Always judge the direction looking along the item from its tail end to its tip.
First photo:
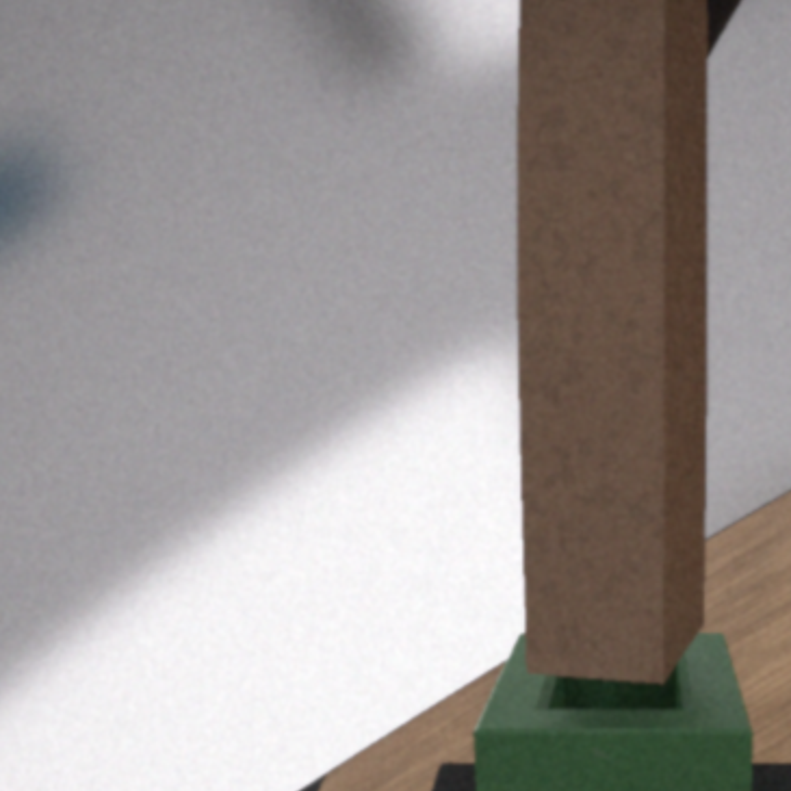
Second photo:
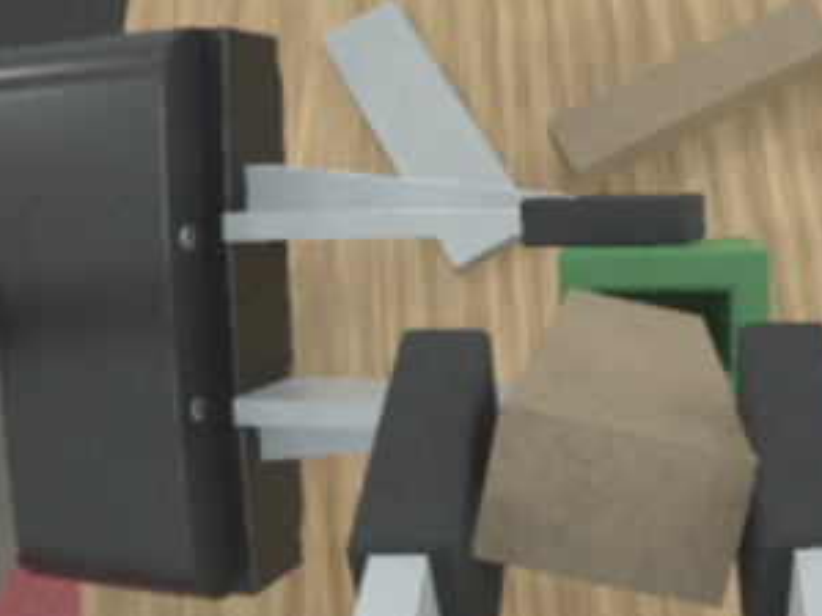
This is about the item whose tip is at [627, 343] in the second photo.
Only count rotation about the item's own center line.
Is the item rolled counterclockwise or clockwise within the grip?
Clockwise
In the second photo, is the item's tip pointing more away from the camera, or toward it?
Away
